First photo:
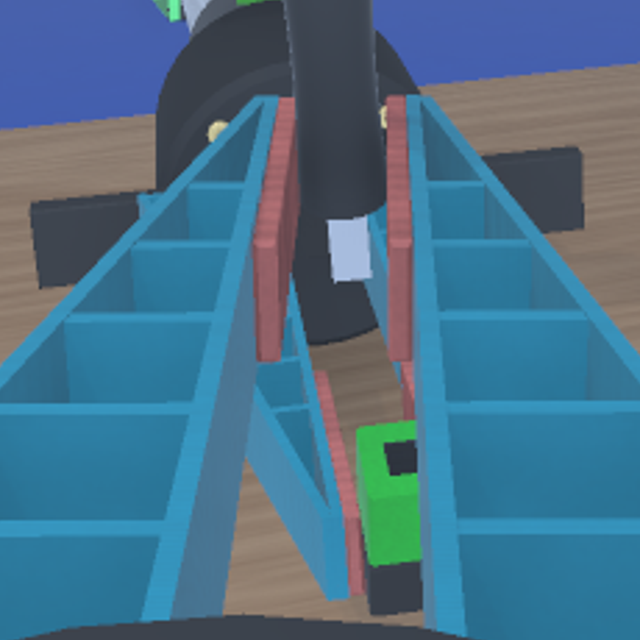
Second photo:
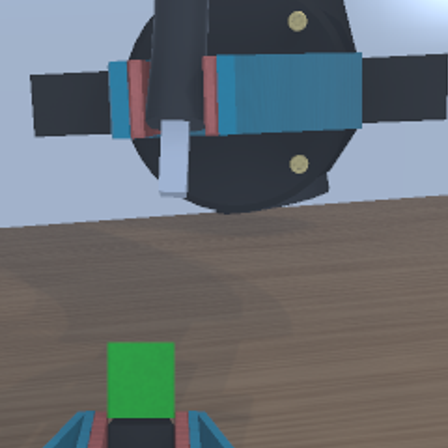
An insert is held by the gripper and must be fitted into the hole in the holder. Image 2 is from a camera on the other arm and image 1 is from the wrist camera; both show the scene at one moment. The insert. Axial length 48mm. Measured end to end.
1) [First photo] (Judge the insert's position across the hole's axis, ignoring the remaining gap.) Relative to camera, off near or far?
Far

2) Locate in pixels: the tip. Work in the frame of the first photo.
(350, 267)

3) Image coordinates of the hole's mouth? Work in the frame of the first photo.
(407, 457)

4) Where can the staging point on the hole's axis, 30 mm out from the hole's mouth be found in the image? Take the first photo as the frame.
(408, 274)

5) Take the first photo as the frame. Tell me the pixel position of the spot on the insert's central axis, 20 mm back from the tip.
(339, 132)

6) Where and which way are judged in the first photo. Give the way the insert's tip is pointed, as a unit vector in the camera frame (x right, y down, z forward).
[0.06, 0.82, 0.57]

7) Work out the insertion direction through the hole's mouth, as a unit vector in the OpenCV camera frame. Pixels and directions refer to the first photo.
[0.01, 0.82, 0.57]

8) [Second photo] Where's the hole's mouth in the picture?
(141, 344)

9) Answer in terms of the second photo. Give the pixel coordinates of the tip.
(172, 194)

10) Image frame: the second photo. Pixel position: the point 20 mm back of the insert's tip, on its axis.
(178, 73)

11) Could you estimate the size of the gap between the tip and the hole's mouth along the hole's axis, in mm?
23.8

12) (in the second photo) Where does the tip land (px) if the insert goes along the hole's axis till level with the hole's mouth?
(172, 341)

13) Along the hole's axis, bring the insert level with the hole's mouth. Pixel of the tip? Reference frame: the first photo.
(354, 408)

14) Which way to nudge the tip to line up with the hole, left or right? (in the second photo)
Left

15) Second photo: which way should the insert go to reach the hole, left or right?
left
